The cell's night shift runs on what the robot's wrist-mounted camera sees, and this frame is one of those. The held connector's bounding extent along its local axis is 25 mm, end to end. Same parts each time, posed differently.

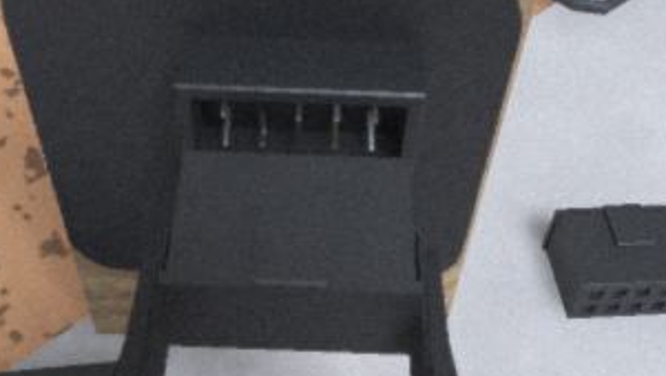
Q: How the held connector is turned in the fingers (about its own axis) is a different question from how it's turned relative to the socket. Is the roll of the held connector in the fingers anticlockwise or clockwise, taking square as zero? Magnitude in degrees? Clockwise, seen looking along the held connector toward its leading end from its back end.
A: 0°
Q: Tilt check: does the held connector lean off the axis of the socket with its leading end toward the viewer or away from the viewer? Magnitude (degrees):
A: 0°
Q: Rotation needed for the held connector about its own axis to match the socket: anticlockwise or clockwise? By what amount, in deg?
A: 0°
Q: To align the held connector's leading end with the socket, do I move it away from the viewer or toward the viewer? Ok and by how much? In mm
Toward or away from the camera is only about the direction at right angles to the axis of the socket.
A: 0.0 mm
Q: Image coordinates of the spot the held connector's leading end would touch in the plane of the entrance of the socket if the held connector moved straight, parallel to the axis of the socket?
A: [298, 139]
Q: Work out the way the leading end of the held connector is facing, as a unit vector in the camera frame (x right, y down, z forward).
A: [0.03, -0.81, 0.58]

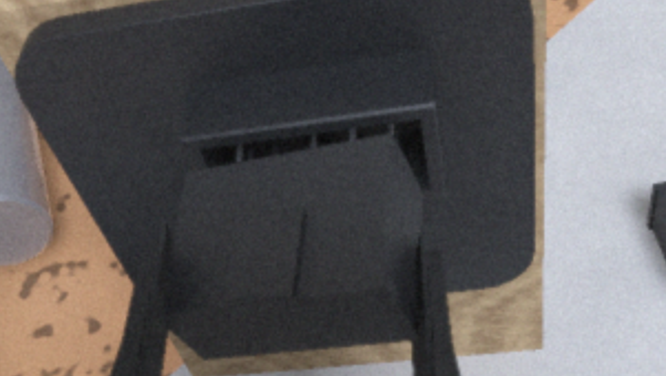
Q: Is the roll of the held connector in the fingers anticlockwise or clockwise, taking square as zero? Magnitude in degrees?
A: Anticlockwise, 25°
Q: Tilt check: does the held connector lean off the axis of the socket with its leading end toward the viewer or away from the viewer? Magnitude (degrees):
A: Toward, 8°
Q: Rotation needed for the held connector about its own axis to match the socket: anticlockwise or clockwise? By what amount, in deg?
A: Clockwise, 11°
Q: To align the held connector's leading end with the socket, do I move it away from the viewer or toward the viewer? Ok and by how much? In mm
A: Away, 1.8 mm
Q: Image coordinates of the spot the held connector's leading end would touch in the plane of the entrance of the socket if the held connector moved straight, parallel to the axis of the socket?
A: [304, 161]
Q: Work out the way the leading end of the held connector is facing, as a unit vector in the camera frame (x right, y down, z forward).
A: [0.11, -0.88, 0.47]

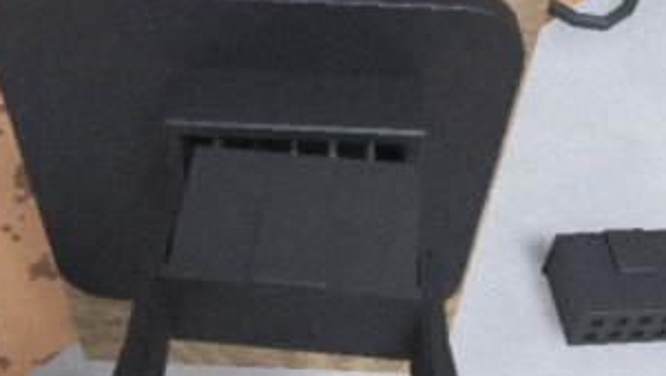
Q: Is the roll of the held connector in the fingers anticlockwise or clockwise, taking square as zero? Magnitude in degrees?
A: 0°
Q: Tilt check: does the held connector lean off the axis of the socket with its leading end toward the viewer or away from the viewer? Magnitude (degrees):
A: 0°
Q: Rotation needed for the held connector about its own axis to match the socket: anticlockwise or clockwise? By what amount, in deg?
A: 0°
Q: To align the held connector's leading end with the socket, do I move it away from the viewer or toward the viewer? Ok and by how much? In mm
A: Toward, 0.1 mm
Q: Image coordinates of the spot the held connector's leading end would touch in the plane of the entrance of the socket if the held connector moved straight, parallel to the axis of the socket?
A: [306, 176]
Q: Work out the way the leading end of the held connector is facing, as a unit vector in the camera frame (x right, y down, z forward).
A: [0.10, -0.81, 0.58]

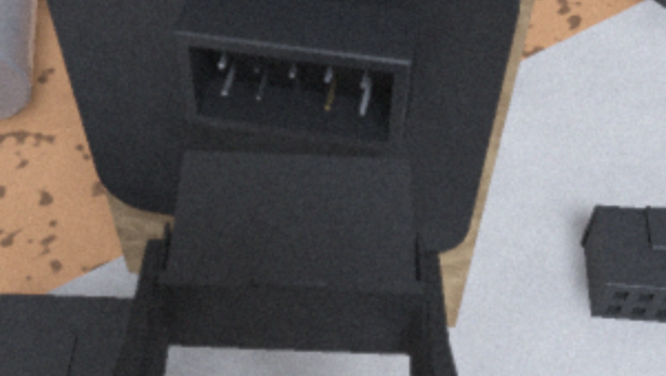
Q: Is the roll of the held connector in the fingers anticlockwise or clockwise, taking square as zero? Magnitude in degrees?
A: 0°
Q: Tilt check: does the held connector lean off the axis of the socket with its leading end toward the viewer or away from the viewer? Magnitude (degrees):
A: Away, 4°
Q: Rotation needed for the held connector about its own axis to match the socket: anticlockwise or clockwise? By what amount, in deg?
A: Anticlockwise, 2°
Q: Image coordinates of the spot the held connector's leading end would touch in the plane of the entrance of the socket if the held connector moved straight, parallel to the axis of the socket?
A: [320, 101]
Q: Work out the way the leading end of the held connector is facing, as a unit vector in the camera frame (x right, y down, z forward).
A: [0.03, -0.81, 0.58]

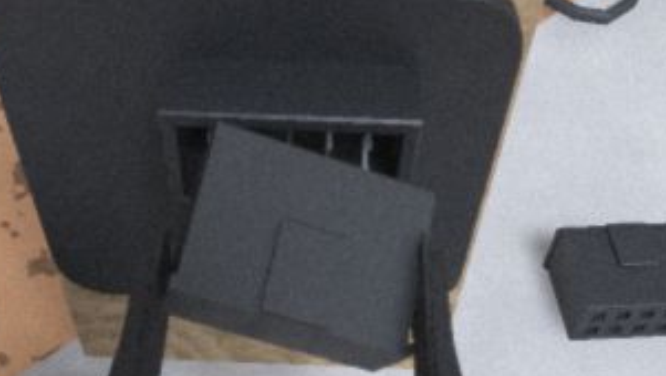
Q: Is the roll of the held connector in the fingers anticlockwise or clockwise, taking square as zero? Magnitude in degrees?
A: Clockwise, 16°
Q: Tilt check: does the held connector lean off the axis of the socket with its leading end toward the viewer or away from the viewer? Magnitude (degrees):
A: Toward, 20°
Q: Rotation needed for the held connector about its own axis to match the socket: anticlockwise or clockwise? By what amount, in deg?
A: Anticlockwise, 17°
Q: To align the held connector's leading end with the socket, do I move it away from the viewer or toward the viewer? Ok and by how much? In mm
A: Away, 2.4 mm
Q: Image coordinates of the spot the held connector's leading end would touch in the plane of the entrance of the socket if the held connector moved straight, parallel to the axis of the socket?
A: [316, 156]
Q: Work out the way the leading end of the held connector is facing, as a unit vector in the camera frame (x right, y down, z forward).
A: [0.21, -0.94, 0.27]

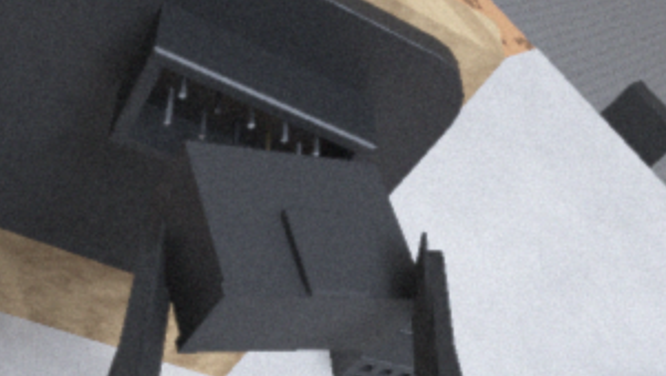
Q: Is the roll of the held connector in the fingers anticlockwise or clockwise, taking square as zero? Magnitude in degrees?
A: Clockwise, 29°
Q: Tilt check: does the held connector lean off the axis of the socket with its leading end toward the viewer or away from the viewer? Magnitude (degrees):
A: Toward, 11°
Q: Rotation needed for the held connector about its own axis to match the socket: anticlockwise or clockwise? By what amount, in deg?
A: Clockwise, 1°
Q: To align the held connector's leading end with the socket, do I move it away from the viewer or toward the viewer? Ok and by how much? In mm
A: Away, 2.4 mm
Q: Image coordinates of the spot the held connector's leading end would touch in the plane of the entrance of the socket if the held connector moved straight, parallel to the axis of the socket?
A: [265, 134]
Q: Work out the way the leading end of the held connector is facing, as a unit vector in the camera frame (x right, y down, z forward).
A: [-0.28, -0.86, 0.43]

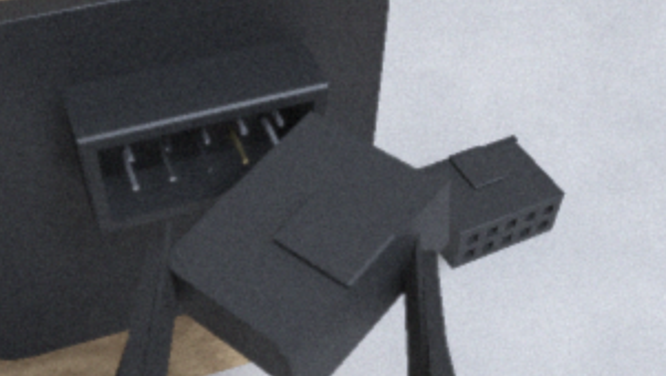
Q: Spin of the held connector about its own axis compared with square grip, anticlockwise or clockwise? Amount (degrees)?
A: Anticlockwise, 14°
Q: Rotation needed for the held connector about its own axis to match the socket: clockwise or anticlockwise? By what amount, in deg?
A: Clockwise, 11°
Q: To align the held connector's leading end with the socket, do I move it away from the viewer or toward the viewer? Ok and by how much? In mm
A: Toward, 2.5 mm
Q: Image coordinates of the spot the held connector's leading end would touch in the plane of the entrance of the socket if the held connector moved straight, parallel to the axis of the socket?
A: [225, 168]
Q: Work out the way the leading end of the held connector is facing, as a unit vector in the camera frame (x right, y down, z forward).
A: [-0.75, -0.50, 0.42]

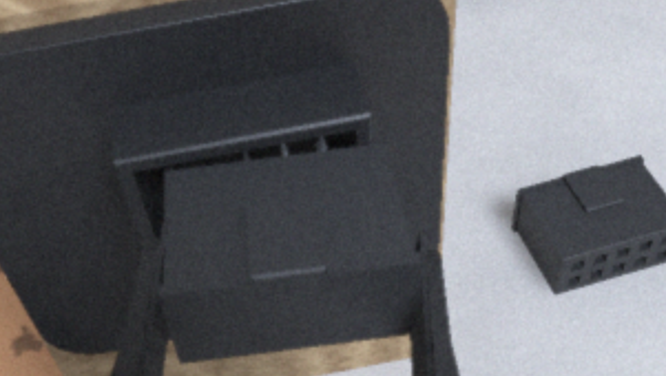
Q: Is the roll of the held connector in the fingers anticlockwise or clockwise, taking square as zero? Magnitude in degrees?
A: Anticlockwise, 6°
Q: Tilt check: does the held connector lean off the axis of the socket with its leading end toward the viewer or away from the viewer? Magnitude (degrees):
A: Away, 3°
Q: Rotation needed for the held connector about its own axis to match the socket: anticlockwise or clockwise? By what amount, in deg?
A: Anticlockwise, 1°
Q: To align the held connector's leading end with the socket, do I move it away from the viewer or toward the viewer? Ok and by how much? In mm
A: Toward, 0.6 mm
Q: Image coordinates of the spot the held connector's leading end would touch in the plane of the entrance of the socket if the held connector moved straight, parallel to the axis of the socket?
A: [278, 184]
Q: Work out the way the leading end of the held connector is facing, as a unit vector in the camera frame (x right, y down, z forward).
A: [-0.09, -0.76, 0.65]
